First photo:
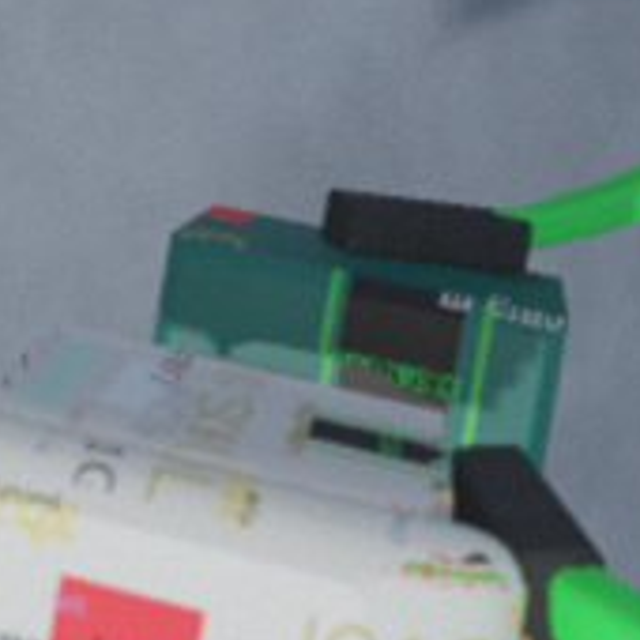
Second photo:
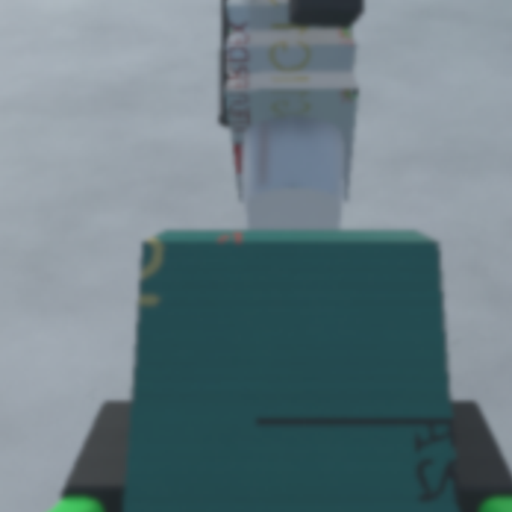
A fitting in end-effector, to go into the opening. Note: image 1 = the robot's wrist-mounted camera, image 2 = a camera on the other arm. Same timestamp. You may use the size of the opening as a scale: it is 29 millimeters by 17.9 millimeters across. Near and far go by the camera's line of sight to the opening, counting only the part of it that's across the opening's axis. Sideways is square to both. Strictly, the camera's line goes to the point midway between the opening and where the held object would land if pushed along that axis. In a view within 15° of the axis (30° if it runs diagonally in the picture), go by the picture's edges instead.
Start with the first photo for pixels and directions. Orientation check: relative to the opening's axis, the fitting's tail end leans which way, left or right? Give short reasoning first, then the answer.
Tip at [244, 420]
50 mm back along its center line: [165, 590]
If it were straight, that would be at [141, 577]
The difference has a component of 26.7 px right
At about 12.25 px/mm, that's 26.7 / 12.25 = 2.2 mm
Its tail end leans asin(2.2 / 50) = 3° that way, so its tip points left
Answer: right
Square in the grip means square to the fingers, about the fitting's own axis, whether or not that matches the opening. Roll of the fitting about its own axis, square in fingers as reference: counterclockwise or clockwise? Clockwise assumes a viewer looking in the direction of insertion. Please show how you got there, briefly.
Across its tip, its midline runs from [144, 396] to [346, 445]
Square in the fingers, that would run from [142, 418] to [347, 422]
So it's rolled about 12° clockwise
Answer: clockwise
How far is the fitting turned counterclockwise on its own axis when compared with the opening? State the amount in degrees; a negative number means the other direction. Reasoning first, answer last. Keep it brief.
Across its tip, its midline runs from [144, 396] to [346, 445]
Matched to the opening, that would run from [144, 397] to [346, 444]
So it's rolled about 1° clockwise
Answer: -1
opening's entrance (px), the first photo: [305, 425]
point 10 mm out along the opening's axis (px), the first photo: [294, 448]
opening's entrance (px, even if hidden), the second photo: [271, 302]
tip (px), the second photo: [293, 218]
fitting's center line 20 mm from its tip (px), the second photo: [292, 93]
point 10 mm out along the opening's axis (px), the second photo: [272, 232]
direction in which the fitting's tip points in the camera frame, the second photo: [0.01, 0.87, -0.50]
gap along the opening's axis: 14.5 mm
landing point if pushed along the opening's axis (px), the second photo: [294, 316]
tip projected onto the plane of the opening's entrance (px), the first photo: [263, 389]
